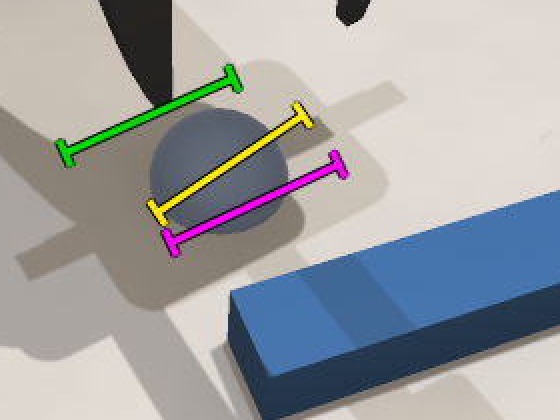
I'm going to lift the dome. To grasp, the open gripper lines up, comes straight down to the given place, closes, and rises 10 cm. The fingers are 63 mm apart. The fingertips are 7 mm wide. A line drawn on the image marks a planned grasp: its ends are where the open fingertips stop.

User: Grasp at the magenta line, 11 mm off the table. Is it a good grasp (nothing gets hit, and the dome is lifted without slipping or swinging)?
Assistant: No.
